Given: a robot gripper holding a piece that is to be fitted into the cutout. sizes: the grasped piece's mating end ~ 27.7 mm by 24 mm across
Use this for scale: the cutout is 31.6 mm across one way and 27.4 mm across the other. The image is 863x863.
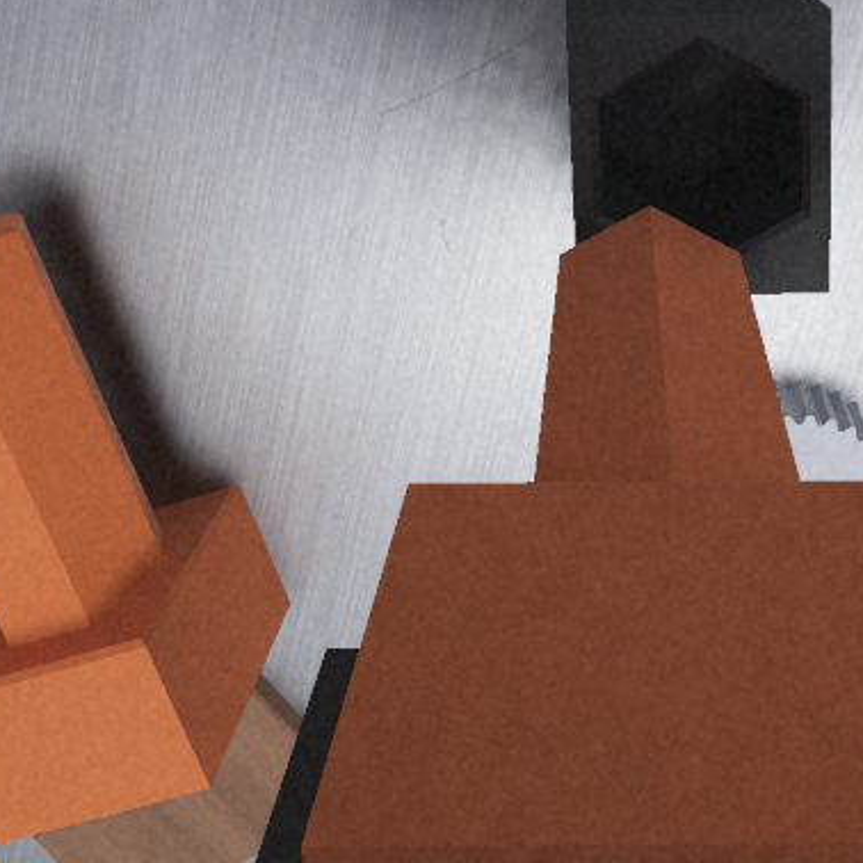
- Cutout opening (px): (701, 159)
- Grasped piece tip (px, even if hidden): (649, 296)
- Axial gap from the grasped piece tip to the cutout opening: 2 mm
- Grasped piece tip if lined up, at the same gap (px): (702, 164)
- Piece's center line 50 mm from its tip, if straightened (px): (663, 540)

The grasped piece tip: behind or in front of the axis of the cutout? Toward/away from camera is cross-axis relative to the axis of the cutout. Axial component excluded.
Behind

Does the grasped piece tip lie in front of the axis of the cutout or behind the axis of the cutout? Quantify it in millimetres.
Behind, 18 mm

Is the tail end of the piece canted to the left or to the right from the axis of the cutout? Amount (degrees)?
0°

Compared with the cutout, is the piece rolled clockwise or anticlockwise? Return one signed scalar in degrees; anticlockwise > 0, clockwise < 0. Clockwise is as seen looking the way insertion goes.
-1

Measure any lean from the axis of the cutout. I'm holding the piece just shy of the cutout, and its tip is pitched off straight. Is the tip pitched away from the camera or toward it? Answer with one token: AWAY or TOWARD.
TOWARD
